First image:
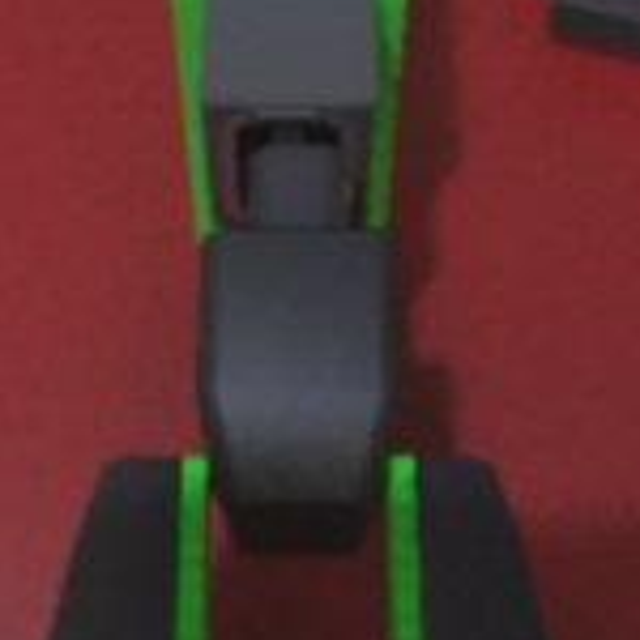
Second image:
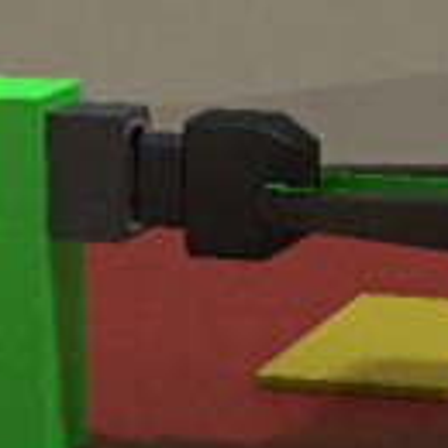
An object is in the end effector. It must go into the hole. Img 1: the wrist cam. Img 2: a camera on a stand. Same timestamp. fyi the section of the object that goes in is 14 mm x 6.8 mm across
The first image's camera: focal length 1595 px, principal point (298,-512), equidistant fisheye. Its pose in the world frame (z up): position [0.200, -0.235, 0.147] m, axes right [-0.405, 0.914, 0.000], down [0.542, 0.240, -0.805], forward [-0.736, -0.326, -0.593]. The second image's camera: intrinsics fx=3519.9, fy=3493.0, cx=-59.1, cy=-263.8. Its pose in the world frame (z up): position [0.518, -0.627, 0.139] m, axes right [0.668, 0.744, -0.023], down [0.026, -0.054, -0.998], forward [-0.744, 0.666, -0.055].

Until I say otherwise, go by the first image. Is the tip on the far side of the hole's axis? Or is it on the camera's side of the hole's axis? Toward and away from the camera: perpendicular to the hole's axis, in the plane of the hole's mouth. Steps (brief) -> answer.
The first image: tip at (298,191), hole at (288,170)
The second image: tip at (147,179), hole at (137,173)
Let g be the gap along the axis, d the offset away from the first image's camera, and s the offset to the right in the first image
s ≈ 0.7 mm
In the first image it looks 1.5 mm out along the axis: 0.87 g + 0.49 d = 1.5
In the second image it looks 0.7 mm across the axis (down is positive): 0.98 d - 0.19 s = 0.7
Solving: g = 1.2 mm, d = 0.8 mm
Final answer: Far side

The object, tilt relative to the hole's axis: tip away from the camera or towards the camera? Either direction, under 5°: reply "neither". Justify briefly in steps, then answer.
If it were straight, the object would be seen about 62° from end-on
It's seen about 62° from end-on
Its rear end leans 62 - 62 = 0°
Final answer: neither
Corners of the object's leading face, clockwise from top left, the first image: (248,143), (348,143), (343,234), (253,234)
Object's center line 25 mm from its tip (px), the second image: (306,188)
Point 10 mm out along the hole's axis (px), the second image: (200,177)
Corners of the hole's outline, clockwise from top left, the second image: (127,129), (145,121), (147,217), (129,226)
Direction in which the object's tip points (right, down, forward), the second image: [-0.91, 0.00, 0.41]
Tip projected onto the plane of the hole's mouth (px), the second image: (139,178)
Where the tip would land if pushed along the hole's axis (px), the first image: (298,176)
